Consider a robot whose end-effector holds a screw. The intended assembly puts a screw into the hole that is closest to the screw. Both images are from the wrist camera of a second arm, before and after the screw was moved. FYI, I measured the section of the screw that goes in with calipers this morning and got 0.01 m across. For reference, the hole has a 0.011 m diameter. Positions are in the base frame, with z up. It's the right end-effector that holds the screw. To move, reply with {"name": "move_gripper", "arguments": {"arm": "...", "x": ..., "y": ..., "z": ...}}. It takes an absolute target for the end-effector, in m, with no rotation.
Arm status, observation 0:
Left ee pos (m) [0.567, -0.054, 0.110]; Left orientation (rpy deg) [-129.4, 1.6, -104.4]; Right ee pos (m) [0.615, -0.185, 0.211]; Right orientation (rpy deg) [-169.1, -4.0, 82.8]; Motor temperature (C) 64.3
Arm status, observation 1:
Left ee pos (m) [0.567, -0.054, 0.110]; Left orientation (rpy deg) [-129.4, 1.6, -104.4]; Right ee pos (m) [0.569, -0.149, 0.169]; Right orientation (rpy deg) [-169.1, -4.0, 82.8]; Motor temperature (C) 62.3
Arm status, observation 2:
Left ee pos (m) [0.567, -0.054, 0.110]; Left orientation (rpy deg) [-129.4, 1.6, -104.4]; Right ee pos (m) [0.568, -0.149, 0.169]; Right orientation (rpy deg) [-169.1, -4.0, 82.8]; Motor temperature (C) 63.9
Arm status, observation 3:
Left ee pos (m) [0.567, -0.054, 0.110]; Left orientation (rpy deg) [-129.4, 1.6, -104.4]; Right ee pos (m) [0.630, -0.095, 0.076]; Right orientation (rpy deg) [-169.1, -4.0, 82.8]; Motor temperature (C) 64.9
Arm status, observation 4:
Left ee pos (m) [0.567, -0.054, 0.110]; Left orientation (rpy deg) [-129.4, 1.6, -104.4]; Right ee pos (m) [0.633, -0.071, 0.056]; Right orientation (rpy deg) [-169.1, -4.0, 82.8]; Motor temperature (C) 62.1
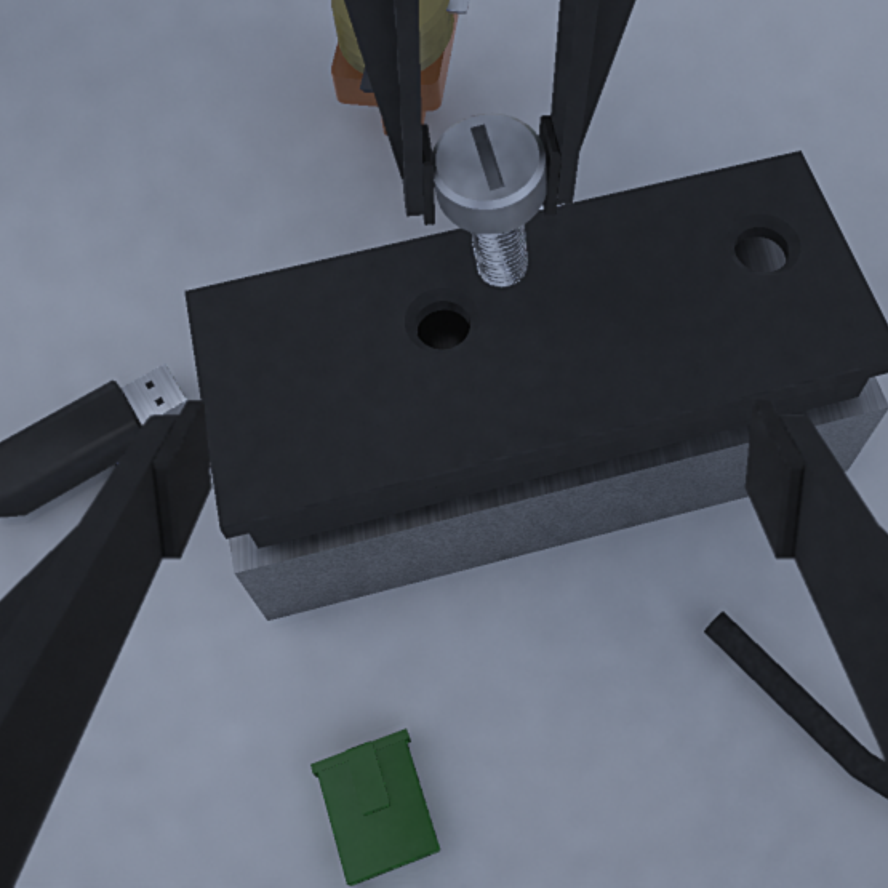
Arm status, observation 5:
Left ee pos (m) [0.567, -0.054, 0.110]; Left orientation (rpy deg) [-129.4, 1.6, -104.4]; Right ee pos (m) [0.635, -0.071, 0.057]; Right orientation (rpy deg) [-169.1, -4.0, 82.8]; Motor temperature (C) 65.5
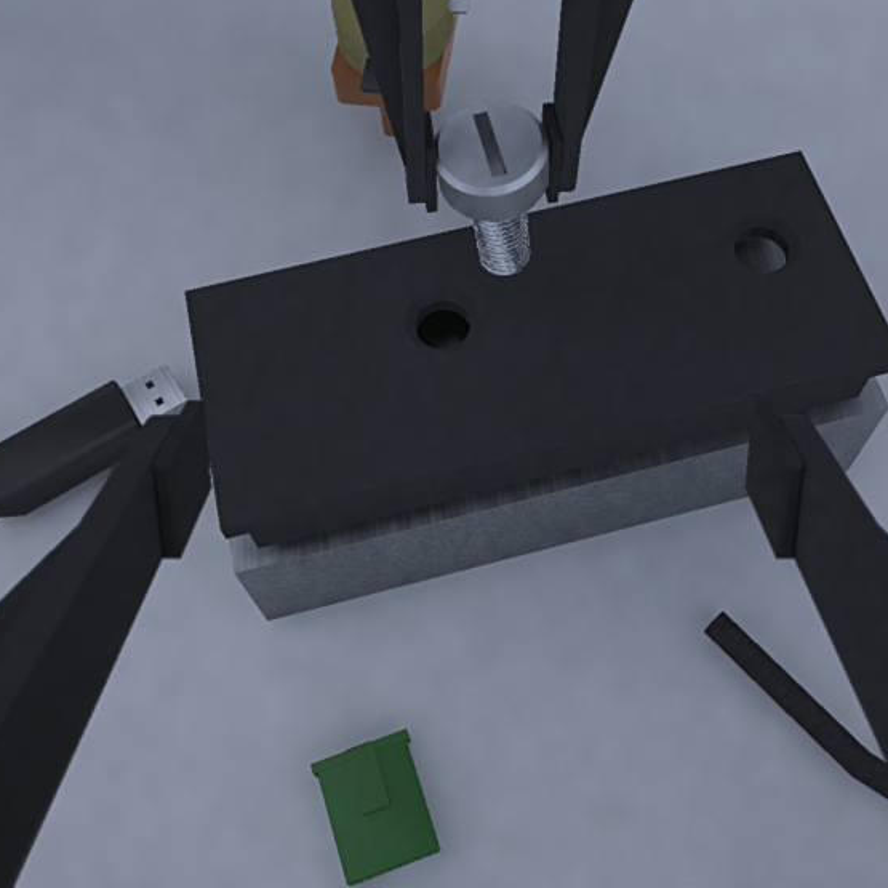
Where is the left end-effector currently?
[0.567, -0.054, 0.110]
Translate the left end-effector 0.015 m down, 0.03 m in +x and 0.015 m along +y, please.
{"name": "move_gripper", "arguments": {"arm": "left", "x": 0.597, "y": -0.039, "z": 0.095}}
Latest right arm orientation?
[-169.1, -4.0, 82.8]
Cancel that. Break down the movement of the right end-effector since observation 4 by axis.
[0.002, 0.000, 0.001]
